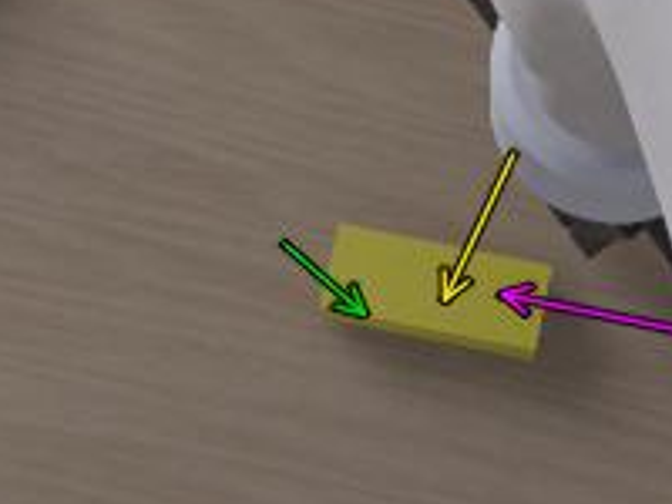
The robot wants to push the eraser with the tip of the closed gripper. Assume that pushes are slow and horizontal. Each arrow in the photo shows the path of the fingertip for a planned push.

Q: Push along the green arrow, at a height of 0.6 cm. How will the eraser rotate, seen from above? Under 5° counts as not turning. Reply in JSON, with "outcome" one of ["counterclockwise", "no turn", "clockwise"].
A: {"outcome": "counterclockwise"}
